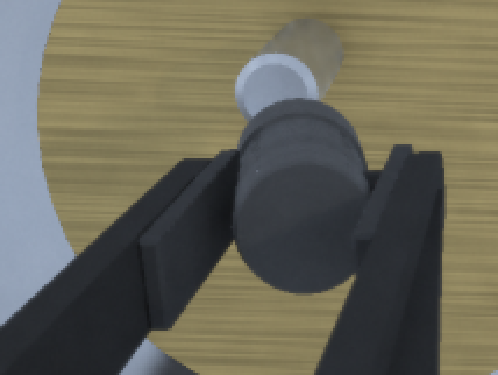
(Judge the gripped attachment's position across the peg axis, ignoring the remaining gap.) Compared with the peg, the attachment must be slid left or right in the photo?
Left
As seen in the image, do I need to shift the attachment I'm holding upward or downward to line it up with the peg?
upward
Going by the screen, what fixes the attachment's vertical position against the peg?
Bring it higher
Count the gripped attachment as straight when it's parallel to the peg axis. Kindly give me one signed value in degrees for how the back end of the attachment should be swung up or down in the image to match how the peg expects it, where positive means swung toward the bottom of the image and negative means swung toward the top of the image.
+4°
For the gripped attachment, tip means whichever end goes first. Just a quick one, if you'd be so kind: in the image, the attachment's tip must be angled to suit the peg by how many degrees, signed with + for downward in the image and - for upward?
-4°
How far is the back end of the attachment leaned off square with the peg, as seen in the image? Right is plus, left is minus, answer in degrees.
10°
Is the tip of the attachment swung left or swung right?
It's swung left.
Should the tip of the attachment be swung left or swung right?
It should be swung right.
